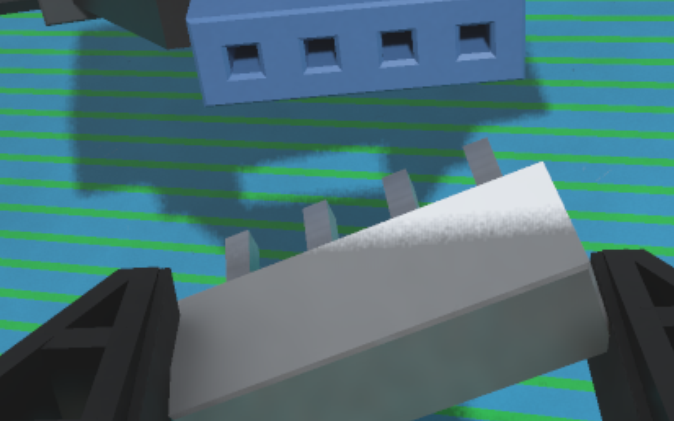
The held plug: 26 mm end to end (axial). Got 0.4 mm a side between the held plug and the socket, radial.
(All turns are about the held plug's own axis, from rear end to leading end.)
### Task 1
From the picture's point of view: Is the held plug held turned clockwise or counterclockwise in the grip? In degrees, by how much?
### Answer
19° counterclockwise
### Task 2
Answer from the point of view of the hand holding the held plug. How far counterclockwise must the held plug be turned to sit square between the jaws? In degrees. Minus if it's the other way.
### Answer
-19
